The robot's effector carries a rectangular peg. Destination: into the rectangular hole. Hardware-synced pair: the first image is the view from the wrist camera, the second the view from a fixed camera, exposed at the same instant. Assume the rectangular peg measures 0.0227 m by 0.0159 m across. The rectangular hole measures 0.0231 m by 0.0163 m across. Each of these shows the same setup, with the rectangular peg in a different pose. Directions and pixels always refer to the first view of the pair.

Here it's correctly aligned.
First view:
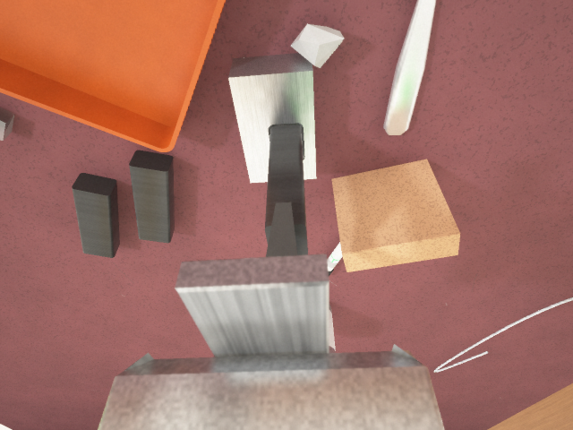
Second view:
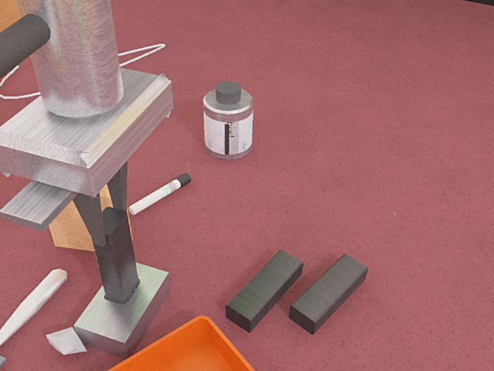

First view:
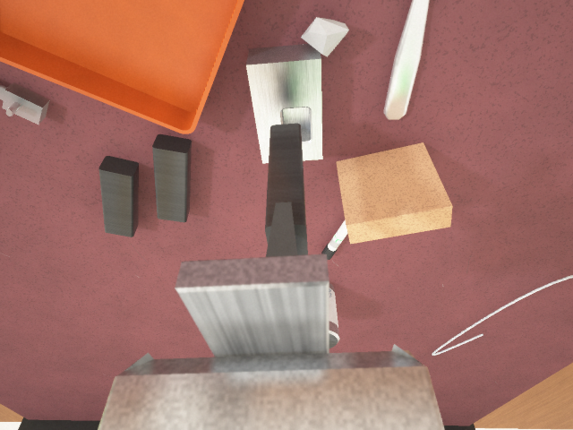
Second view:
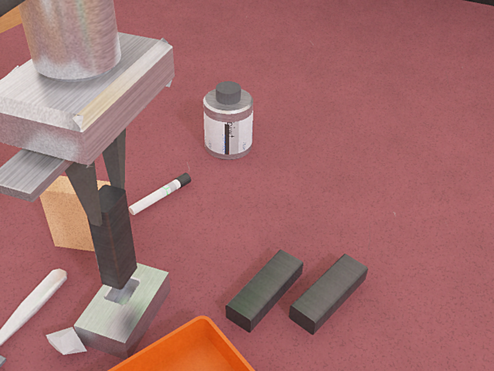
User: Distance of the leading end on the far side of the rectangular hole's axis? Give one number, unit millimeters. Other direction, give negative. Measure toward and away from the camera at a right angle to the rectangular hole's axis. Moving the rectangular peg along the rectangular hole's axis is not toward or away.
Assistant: -6.2

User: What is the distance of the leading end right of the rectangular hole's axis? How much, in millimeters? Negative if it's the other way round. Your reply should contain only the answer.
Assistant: -5.7

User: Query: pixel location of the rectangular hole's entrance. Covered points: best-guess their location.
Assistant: (296, 126)

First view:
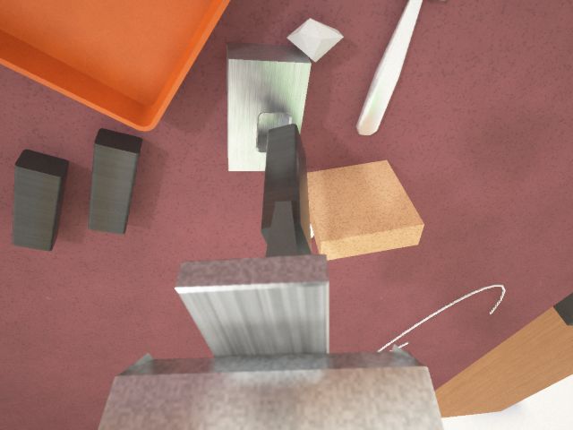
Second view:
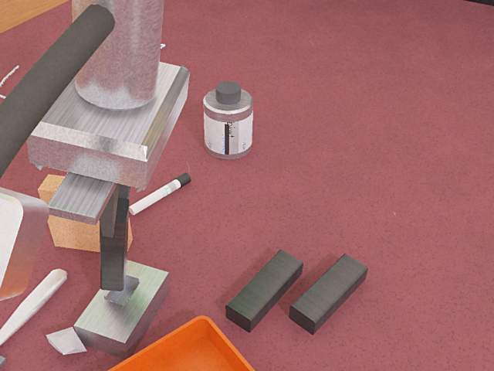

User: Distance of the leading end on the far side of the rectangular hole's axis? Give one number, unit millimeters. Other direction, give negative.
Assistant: +3.2

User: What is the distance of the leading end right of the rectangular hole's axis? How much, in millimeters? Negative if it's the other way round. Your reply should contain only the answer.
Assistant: +5.8

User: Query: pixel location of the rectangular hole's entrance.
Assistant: (273, 133)
